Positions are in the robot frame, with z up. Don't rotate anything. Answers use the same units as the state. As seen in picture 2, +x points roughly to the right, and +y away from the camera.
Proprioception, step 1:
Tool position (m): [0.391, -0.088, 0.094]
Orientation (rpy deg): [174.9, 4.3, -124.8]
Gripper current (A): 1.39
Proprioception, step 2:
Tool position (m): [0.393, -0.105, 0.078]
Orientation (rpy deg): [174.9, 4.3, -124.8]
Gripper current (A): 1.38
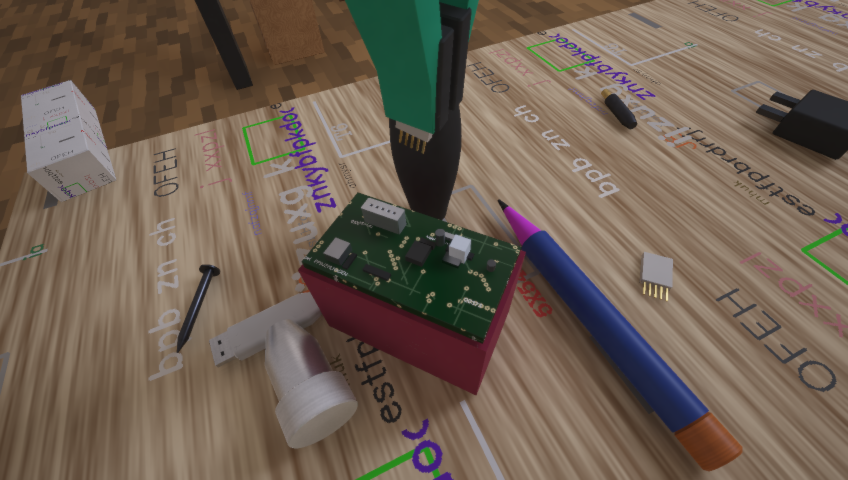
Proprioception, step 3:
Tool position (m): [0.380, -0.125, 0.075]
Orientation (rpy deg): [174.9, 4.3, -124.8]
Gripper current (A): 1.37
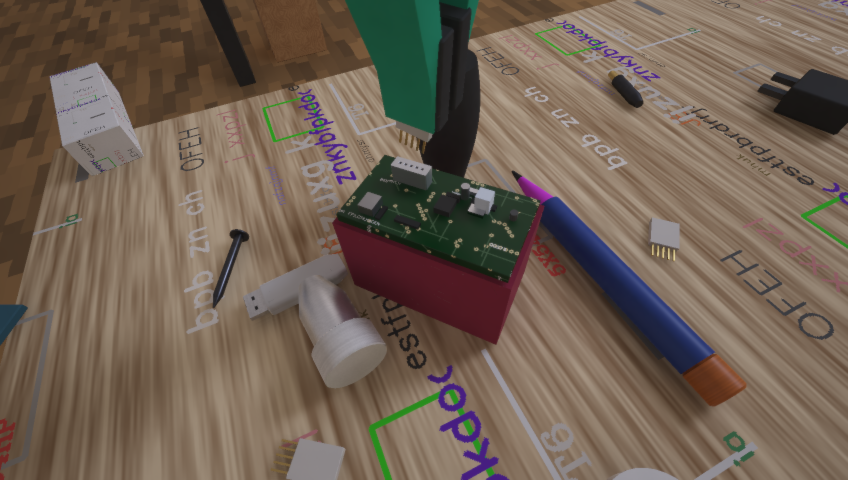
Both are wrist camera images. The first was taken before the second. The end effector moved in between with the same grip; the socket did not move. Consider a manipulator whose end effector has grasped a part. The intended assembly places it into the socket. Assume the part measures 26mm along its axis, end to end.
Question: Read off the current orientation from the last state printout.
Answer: [174.9, 4.3, -124.8]
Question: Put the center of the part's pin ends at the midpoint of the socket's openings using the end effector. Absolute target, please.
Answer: [0.379, -0.125, 0.065]
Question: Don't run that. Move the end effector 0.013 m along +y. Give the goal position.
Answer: [0.380, -0.112, 0.075]
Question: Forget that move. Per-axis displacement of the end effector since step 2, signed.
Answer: [-0.013, -0.020, -0.003]
